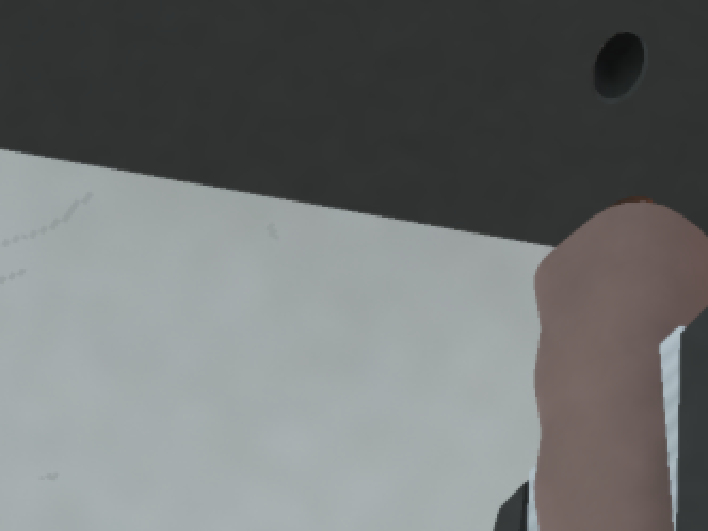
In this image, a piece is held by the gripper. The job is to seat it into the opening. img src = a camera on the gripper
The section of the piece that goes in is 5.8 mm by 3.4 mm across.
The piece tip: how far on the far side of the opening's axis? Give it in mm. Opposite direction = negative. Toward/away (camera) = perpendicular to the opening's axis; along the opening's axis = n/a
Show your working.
Tip at (621, 221), opening at (618, 68)
Gap along the axis ≈ 14.9 mm
Pushed straight in, it lands at (613, 90)
Its miss has a component of 21.8 px further from the camera
Scale that way ≈ 10.93 px/mm
Offset = 21.8 / 10.93 = 2.0 mm
Answer: 2.0

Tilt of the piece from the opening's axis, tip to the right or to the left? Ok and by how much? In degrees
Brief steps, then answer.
Tip at (621, 221)
20 mm back along its center line: (633, 440)
If it were straight, that would be at (633, 440)
The difference has a component of 0.0 px to the right
At about 16.42 px/mm, that's 0.0 / 16.42 = 0.0 mm
Its back end leans asin(0.0 / 20) = 0° that way
Answer: 0 degrees

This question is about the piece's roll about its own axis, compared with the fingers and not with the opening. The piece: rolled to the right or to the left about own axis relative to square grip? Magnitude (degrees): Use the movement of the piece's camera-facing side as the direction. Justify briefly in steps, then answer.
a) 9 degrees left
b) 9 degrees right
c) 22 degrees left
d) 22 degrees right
Across its tip, its midline runs from (592, 244) to (650, 197)
Square in the fingers, that would run from (597, 247) to (645, 194)
So it's rolled about 9° to the right
Answer: b

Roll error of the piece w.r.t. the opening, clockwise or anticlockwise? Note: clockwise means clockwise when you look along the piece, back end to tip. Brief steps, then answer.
Across its tip, its midline runs from (592, 244) to (650, 197)
Matched to the opening, that would run from (610, 251) to (632, 190)
So it's rolled about 28° clockwise
Answer: Clockwise

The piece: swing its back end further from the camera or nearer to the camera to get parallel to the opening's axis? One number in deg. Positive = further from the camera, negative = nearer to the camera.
0

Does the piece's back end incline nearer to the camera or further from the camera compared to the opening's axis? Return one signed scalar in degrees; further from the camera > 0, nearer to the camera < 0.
0
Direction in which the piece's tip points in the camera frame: [0.01, -0.77, 0.64]
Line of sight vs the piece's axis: 42 degrees
